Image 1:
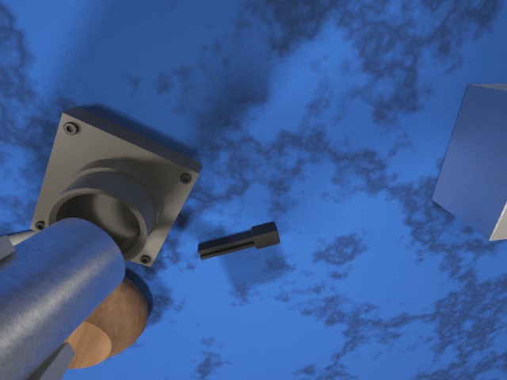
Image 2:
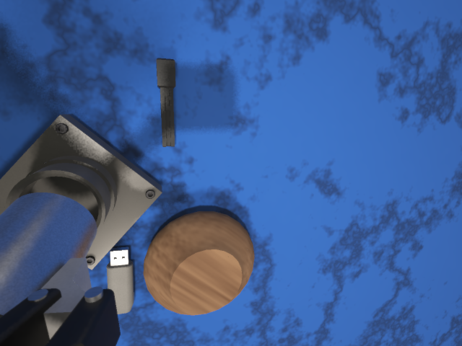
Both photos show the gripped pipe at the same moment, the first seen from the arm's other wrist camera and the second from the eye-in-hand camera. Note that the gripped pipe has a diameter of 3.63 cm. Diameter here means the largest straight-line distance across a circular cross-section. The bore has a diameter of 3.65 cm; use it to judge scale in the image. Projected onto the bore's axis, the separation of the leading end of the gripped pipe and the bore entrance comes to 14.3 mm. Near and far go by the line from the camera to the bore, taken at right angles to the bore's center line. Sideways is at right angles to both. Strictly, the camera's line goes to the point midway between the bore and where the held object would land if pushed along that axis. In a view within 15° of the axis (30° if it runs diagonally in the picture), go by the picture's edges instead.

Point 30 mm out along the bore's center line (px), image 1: x=65, y=278
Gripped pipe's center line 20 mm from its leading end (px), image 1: x=43, y=288
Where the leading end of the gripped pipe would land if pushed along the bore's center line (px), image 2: x=64, y=212
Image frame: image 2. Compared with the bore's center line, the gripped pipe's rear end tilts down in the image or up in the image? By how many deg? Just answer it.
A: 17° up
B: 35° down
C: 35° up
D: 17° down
D
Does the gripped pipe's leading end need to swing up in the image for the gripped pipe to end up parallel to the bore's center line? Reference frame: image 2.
No
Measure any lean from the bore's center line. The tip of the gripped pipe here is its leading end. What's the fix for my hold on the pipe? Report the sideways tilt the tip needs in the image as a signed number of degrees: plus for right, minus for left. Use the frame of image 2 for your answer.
-10°
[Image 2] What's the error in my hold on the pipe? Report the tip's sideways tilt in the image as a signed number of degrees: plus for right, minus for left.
10°
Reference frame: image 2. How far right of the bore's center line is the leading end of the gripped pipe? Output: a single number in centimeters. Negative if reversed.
+0.29
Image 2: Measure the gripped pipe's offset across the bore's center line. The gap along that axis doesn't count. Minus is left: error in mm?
2.9 mm
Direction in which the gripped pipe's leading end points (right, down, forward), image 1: [0.23, -0.37, 0.90]
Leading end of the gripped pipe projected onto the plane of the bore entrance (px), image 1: x=99, y=235
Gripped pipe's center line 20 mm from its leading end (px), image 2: x=29, y=260
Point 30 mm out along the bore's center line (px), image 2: x=30, y=241
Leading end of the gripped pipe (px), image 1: x=86, y=255
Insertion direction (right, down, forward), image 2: [-0.28, -0.24, 0.93]
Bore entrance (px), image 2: x=57, y=212
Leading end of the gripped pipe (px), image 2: x=54, y=224
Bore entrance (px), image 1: x=97, y=230
